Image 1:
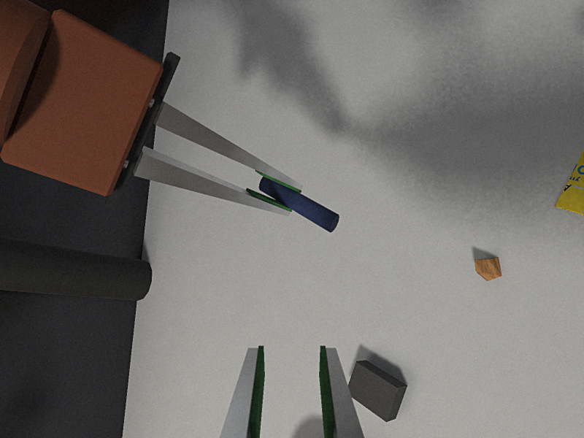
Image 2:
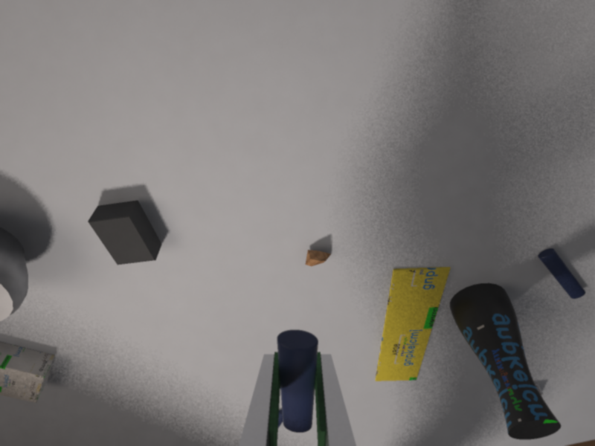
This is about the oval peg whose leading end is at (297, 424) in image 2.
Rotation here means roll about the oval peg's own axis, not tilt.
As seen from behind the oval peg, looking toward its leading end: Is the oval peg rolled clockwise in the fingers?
yes

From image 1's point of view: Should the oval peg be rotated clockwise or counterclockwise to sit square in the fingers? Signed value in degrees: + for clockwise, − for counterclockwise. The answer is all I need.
7

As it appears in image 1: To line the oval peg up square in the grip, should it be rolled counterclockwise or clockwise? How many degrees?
clockwise, 7°
